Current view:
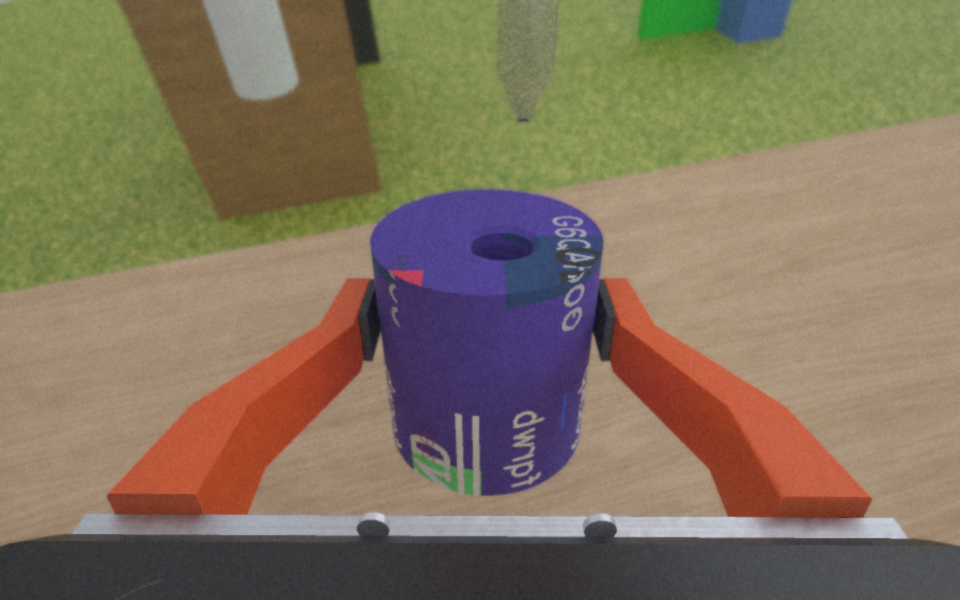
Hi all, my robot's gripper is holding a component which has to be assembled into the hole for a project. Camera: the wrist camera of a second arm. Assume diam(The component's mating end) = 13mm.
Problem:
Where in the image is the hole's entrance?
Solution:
(502, 242)
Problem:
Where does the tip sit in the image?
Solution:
(523, 120)
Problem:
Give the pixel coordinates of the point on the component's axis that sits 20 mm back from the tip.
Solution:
(527, 28)
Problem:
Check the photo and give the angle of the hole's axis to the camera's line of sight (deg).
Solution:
63°
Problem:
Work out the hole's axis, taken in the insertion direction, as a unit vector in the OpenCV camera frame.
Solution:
[0.01, 0.84, 0.55]
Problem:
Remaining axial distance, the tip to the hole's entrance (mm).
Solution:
27.0 mm
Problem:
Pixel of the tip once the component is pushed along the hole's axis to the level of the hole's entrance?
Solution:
(519, 223)
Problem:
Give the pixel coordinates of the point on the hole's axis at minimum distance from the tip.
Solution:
(503, 134)
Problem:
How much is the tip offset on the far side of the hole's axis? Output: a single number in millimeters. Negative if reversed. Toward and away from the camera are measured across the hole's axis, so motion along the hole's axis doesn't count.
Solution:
11.1
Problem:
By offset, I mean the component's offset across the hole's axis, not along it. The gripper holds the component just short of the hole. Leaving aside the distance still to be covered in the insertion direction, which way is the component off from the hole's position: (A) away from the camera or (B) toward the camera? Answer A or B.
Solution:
A
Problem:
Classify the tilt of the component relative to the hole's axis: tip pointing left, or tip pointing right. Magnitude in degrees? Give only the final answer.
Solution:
0°
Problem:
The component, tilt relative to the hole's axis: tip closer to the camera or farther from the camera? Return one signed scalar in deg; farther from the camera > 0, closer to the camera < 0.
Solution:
-2
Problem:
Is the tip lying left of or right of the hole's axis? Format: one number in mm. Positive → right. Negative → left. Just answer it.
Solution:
4.4
